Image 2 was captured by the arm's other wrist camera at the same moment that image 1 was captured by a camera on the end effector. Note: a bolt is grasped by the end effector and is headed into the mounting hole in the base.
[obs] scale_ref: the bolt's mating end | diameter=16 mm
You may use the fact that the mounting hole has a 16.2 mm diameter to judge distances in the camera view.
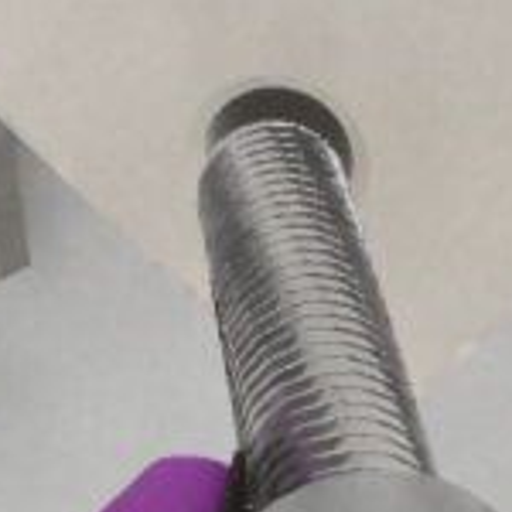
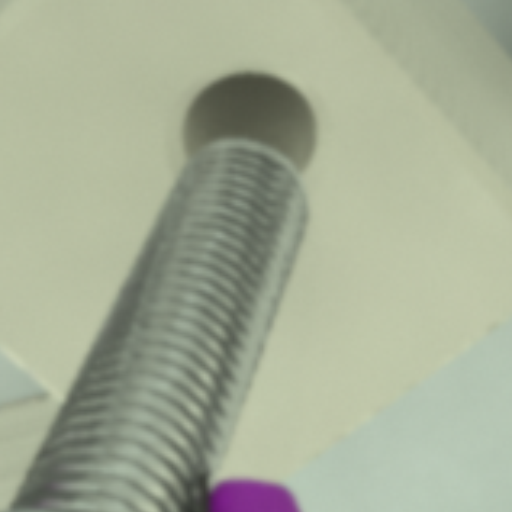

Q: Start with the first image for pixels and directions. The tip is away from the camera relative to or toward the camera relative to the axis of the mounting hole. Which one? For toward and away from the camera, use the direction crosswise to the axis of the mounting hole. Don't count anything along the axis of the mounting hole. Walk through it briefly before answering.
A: The first image: tip at (271, 189), mounting hole at (275, 165)
The second image: tip at (243, 200), mounting hole at (250, 143)
Let g be the gap along the axis, d the offset away from the first image's camera, and s the offset to the right in the first image
s ≈ 0.4 mm
In the first image it looks 2.5 mm out along the axis: 0.35 g + 0.94 d = 2.5
In the second image it looks 6.3 mm out along the axis: 0.44 g - 0.83 d - 0.34 s = 6.3
Solving: g = 11.5 mm, d = -1.6 mm
Final answer: toward
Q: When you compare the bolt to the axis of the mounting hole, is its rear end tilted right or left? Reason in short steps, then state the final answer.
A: Tip at (271, 189)
50 mm back along its center line: (325, 416)
If it were straight, that would be at (208, 392)
The difference has a component of 119.0 px right
At about 11.78 px/mm, that's 119.0 / 11.78 = 10.1 mm
Its rear end leans asin(10.1 / 50) = 12° that way, so its tip points left
Final answer: right
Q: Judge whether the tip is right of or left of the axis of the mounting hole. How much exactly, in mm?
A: 0.4 mm right
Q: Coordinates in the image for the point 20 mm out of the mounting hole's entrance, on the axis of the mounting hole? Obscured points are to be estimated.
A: (254, 232)
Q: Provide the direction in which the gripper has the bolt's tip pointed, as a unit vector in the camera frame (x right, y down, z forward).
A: [-0.19, -0.51, 0.84]
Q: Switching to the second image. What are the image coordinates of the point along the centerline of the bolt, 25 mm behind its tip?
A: (199, 302)
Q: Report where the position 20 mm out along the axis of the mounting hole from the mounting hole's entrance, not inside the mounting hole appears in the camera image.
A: (252, 226)
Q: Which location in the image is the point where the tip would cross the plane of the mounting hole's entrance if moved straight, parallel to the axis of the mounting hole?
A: (242, 154)
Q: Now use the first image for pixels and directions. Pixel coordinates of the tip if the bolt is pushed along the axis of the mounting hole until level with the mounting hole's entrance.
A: (283, 153)
